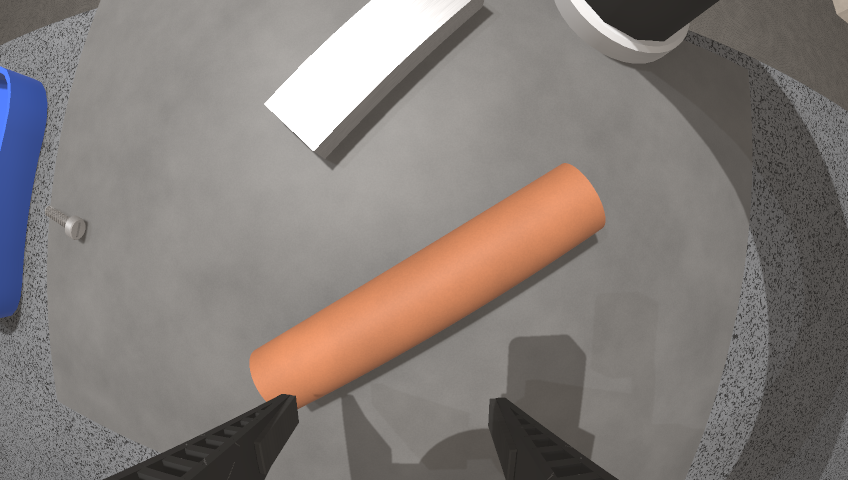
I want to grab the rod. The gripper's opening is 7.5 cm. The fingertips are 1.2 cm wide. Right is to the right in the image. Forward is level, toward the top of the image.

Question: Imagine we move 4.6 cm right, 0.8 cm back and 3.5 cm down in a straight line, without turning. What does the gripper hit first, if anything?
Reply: Nothing
